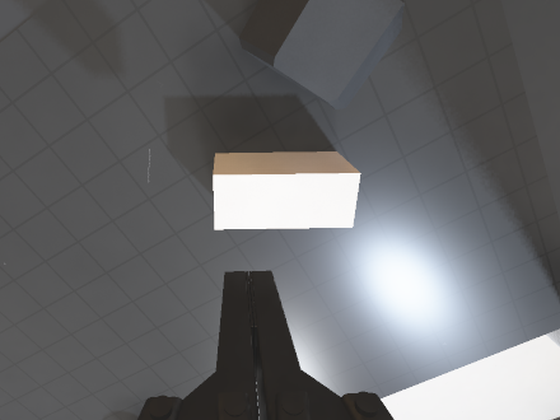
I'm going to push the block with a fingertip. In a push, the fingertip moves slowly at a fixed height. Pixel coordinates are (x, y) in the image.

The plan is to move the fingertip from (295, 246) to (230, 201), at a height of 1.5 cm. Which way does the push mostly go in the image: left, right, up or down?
left

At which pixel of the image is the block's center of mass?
(279, 188)

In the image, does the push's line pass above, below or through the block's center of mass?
Below it

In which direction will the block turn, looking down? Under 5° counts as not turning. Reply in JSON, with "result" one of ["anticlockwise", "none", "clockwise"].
{"result": "clockwise"}
